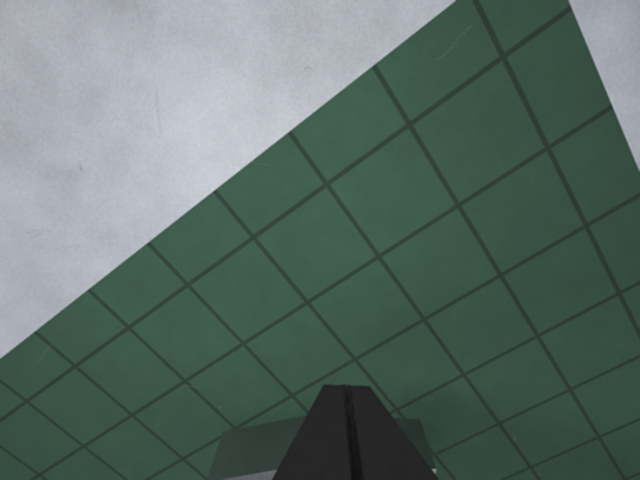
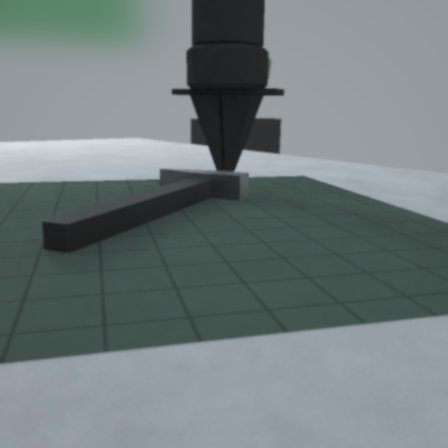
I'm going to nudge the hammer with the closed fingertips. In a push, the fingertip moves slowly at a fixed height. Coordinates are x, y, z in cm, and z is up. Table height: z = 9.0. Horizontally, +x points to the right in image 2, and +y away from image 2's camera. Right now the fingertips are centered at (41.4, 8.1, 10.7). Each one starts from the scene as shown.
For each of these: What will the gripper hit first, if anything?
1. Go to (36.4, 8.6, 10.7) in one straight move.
Nothing
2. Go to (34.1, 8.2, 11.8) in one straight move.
Nothing
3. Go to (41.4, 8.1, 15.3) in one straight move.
Nothing
